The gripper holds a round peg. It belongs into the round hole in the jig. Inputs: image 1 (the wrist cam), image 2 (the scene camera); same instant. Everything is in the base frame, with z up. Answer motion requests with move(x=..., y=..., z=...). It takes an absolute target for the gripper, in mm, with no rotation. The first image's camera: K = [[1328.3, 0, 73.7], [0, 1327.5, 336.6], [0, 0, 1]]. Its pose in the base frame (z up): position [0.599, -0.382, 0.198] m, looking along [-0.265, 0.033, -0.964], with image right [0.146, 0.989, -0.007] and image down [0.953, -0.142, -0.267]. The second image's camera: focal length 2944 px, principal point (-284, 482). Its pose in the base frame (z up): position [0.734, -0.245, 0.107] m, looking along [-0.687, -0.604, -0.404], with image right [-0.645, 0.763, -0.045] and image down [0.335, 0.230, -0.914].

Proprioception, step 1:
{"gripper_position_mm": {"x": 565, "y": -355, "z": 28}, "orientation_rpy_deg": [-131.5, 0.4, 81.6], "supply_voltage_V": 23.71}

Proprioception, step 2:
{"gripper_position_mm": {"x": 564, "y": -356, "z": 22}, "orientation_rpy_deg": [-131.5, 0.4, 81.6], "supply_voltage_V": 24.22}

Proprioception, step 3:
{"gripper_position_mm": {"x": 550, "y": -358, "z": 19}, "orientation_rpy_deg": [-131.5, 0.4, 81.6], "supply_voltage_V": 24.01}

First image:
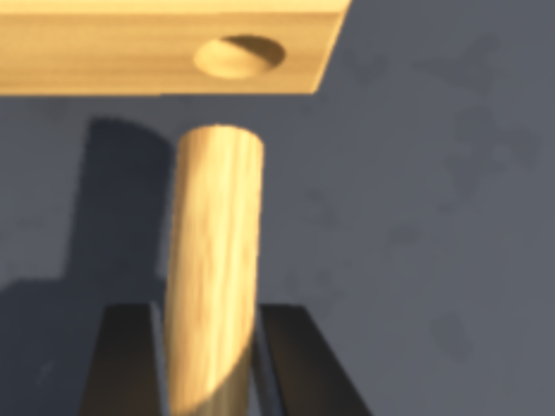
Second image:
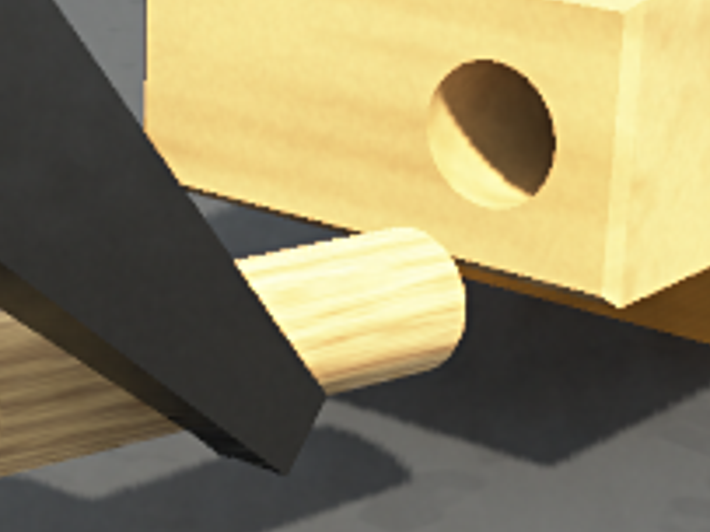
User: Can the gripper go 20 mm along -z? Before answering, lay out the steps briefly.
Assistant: Now at {"x": 550, "y": -358, "z": 19}
Move by {"x": 0, "y": 0, "z": -20}
x: 550 + 0 = 550
y: -358 + 0 = -358
z: 19 - 20 = -1
Answer: move(x=550, y=-358, z=-1)
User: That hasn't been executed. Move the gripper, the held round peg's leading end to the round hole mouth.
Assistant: move(x=543, y=-355, z=32)
